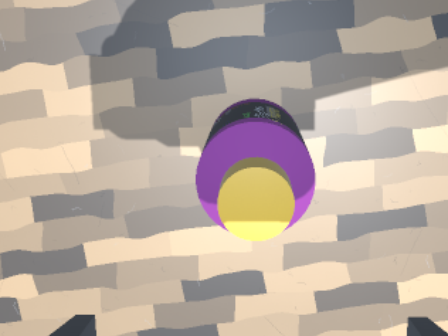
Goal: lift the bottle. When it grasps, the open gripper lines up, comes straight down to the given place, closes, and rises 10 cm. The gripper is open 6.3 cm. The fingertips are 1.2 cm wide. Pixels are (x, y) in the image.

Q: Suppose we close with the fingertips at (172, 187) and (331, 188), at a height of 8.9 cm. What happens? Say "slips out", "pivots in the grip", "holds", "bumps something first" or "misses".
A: holds
